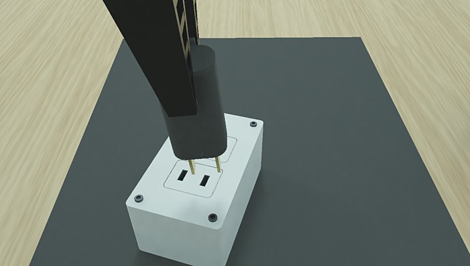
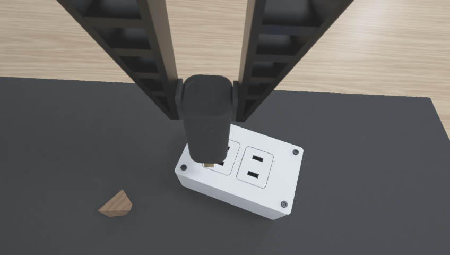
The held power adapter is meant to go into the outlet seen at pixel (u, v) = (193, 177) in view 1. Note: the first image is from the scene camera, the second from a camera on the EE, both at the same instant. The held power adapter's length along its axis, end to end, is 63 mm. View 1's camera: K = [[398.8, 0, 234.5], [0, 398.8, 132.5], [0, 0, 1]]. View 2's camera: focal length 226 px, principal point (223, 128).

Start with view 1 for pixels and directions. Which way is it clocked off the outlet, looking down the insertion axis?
Counterclockwise
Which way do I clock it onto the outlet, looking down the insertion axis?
Clockwise
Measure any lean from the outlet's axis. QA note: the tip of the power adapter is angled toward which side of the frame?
Right
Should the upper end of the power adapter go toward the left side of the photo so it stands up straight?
No
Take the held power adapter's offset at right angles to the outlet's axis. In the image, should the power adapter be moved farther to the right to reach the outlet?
No
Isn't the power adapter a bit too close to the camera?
Yes
